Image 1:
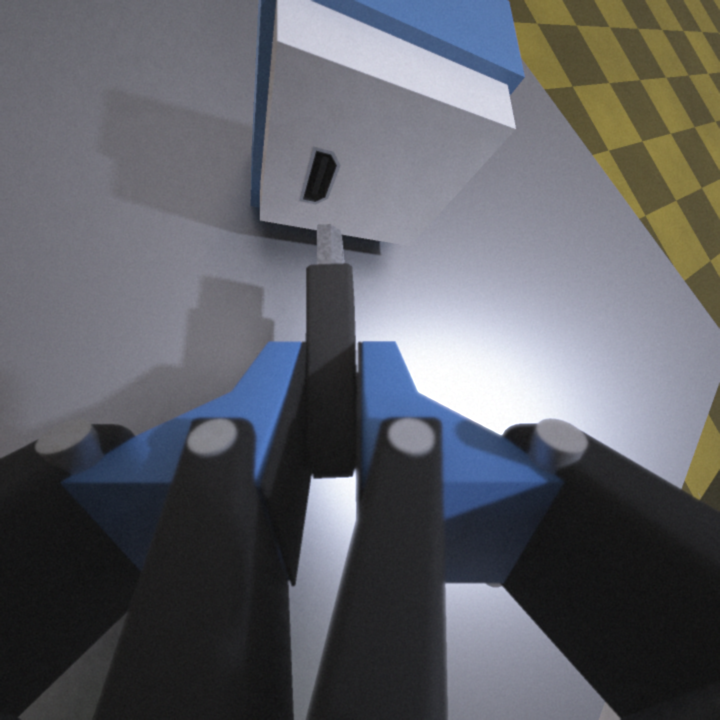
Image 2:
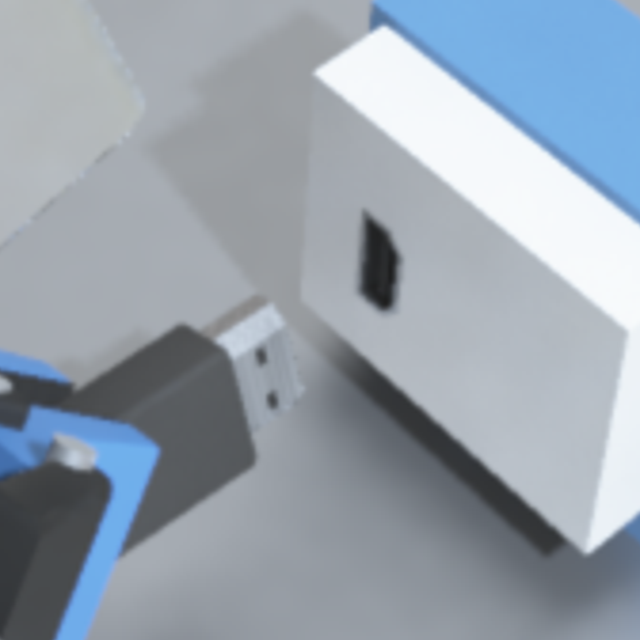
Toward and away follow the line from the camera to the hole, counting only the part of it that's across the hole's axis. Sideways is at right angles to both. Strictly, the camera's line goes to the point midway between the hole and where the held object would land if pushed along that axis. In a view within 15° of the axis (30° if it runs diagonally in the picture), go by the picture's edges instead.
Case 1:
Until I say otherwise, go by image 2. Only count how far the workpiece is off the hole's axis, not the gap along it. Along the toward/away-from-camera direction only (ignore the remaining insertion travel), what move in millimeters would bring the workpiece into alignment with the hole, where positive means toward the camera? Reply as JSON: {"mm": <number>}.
{"mm": -2}
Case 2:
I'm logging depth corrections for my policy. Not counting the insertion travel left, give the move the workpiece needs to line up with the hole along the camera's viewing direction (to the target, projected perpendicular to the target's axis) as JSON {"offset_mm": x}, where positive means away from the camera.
{"offset_mm": 2}
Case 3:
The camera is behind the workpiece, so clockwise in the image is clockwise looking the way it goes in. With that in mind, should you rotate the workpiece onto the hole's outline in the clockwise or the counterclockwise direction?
Rotate it in the clockwise direction.
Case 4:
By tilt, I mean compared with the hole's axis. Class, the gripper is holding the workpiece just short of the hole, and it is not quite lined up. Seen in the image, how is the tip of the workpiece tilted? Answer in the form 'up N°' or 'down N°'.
down 2°
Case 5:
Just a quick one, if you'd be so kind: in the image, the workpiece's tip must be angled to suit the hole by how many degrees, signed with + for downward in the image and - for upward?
-2°
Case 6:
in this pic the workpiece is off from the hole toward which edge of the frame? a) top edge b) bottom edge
b
